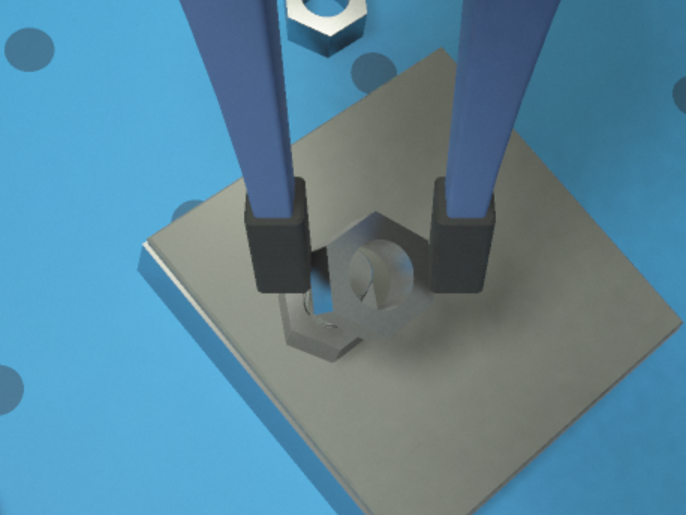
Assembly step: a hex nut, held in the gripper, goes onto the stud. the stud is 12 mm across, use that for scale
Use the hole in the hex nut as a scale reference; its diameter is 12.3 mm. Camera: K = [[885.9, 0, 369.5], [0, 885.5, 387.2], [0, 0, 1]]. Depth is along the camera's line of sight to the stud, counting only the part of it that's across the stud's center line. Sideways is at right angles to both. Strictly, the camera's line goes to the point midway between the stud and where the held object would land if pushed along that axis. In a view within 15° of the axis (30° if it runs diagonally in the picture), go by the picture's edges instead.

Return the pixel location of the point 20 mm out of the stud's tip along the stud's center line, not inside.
(364, 227)
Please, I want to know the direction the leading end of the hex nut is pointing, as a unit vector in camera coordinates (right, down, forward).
[-0.38, -0.01, 0.92]
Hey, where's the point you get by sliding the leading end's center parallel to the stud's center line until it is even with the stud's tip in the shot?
(351, 298)
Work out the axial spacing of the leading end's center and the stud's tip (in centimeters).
0.92 cm
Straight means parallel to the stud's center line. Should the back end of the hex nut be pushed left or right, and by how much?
Left, 16°
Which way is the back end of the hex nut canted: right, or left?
It's canted right.
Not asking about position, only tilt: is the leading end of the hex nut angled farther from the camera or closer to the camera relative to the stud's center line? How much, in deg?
farther, 9°
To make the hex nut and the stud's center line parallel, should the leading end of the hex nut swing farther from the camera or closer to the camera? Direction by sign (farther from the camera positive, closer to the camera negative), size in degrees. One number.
-9
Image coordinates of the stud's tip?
(344, 271)
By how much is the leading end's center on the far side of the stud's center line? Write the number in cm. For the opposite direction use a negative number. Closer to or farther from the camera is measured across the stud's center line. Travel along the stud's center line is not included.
-0.47
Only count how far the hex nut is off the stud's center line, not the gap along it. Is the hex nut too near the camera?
Yes
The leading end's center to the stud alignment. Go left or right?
left
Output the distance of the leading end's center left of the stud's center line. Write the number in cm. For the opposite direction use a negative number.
-0.34
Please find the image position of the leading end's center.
(360, 281)
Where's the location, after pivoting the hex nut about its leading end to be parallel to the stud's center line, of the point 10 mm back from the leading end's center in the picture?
(370, 259)
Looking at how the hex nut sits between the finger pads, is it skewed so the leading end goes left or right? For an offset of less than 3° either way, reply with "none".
left
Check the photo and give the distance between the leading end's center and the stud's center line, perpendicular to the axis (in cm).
0.58 cm
